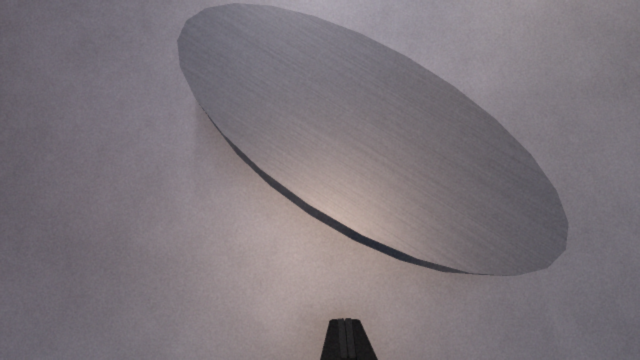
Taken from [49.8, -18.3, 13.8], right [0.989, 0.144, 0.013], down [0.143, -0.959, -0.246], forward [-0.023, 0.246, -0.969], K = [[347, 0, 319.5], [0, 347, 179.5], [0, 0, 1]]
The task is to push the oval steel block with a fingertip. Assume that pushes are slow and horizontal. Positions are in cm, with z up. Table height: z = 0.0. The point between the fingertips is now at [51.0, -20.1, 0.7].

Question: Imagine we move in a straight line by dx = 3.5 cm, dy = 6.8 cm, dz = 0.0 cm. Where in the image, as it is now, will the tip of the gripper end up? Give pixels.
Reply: [452, 157]

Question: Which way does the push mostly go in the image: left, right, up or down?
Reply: up

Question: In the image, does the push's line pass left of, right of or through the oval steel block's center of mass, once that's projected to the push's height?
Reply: Right of it

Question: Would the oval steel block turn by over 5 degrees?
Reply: Yes.
